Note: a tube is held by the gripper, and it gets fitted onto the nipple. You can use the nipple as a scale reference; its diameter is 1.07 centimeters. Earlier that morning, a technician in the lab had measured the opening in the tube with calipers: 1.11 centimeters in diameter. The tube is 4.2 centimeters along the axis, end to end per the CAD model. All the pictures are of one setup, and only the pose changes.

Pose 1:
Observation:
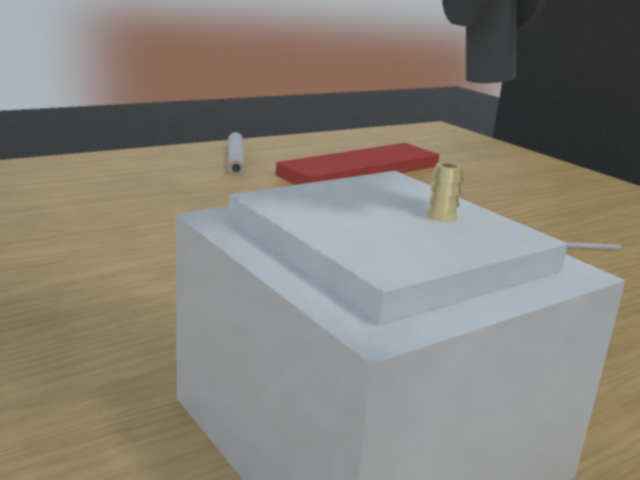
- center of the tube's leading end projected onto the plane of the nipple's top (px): (476, 163)
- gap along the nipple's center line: 28.5 mm

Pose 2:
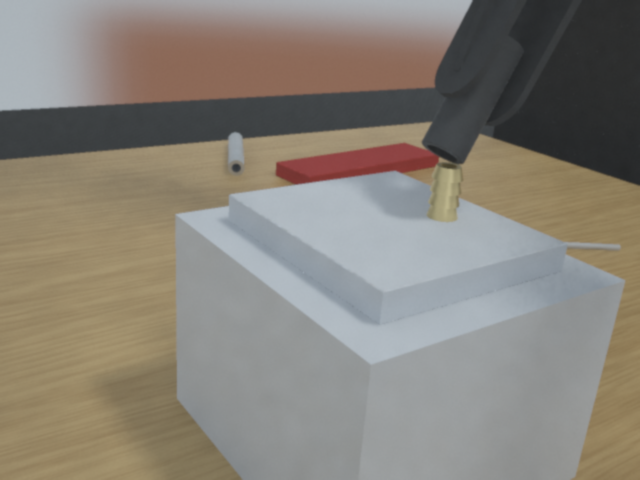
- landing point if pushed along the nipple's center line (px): (440, 165)
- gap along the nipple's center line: 4.3 mm

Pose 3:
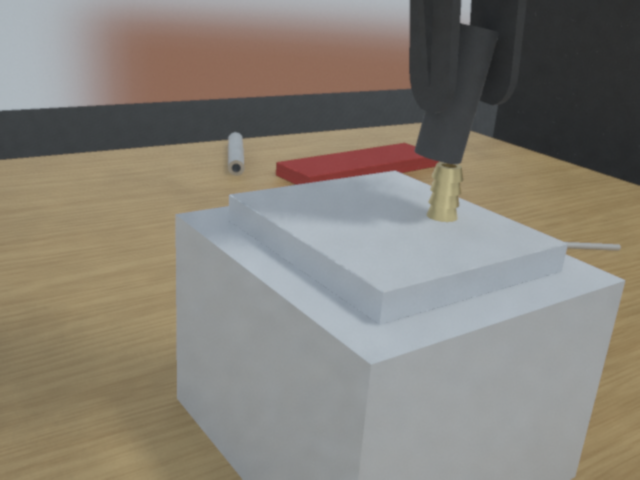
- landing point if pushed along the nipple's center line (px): (435, 168)
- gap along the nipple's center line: 3.8 mm

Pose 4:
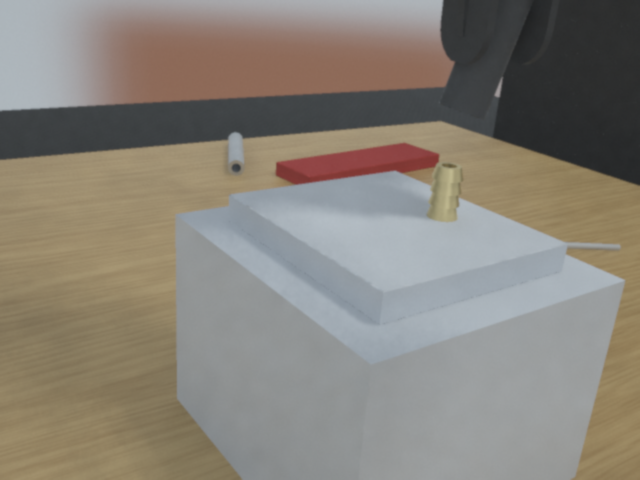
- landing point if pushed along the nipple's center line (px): (453, 165)
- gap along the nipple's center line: 18.1 mm

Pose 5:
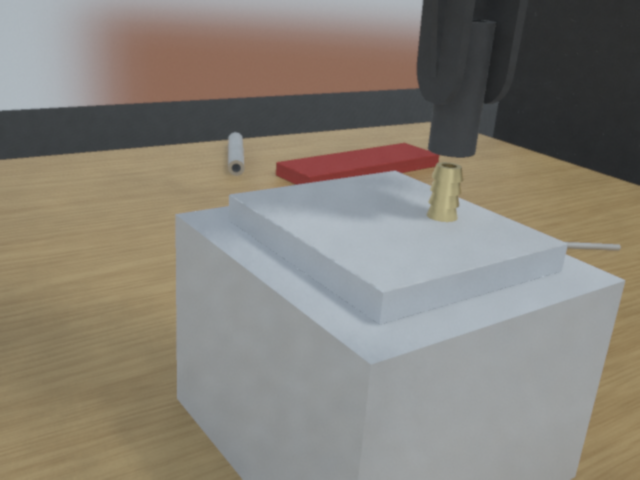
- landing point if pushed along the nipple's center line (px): (449, 165)
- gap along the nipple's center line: 4.8 mm

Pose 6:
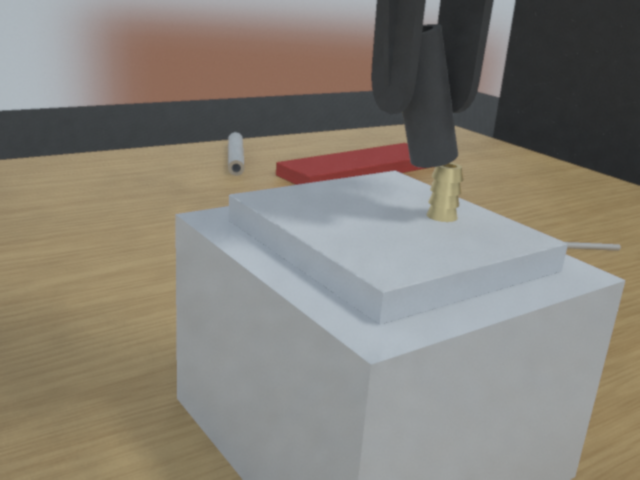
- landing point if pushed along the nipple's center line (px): (433, 167)
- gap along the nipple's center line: 2.8 mm
